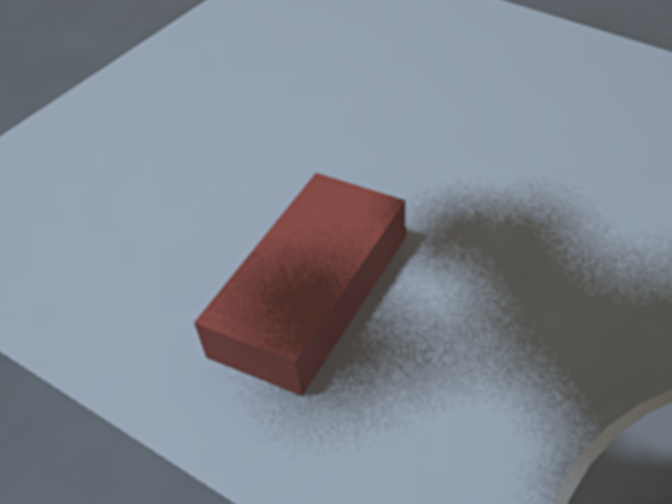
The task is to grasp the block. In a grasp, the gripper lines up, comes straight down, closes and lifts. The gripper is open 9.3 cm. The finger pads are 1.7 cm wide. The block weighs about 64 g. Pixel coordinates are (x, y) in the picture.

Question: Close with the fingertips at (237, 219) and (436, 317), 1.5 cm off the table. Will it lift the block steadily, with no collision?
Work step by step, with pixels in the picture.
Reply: Way in: clear.
The fingers overlap it by 0.6 cm from their tips.
Width at the pads: 4.1 cm
Once gripped, the pads press on it head-on.
Weight: about 64 g
Center of mass: (309, 276), 0.6 cm horizontally from the middle of where it's gripped
The pads can hold that.
Answer: Yes
